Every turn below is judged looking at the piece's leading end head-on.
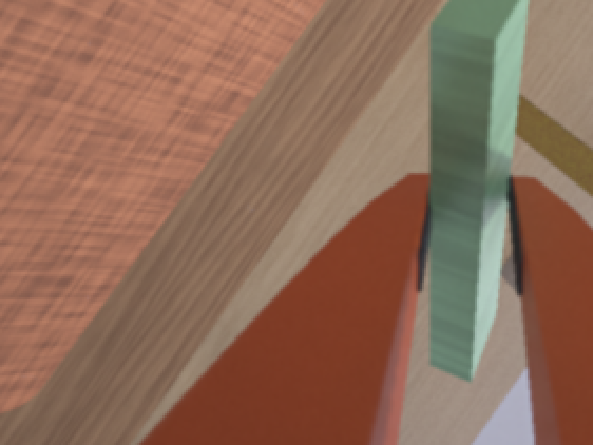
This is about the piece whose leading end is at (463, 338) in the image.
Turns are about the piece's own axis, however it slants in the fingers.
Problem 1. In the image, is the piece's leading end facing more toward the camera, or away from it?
Away
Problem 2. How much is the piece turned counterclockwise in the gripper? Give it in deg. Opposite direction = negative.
19
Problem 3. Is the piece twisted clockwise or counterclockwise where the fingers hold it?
Counterclockwise
